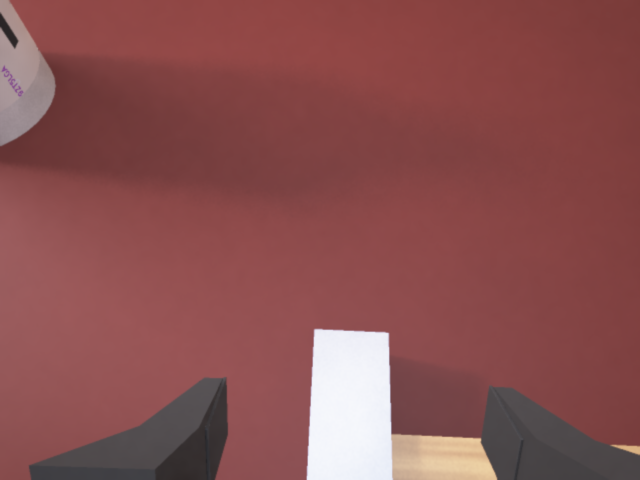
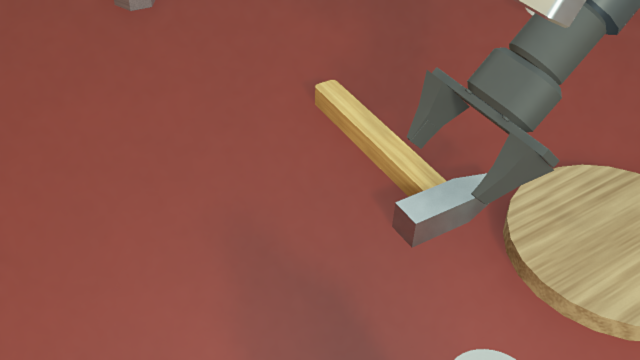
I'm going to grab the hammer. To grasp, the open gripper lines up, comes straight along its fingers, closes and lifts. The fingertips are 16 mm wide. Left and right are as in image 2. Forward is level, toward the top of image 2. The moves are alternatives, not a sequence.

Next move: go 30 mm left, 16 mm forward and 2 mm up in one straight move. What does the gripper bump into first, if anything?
Nothing

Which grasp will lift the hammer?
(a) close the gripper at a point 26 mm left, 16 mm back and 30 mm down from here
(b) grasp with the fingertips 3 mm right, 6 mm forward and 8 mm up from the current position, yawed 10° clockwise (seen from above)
(a)

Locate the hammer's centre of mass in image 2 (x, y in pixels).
[437, 199]

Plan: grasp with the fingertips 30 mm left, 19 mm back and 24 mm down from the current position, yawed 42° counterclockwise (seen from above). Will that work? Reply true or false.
false

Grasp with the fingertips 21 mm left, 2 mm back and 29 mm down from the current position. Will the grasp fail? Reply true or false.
false

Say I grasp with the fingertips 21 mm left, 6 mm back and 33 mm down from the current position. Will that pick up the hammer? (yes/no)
yes
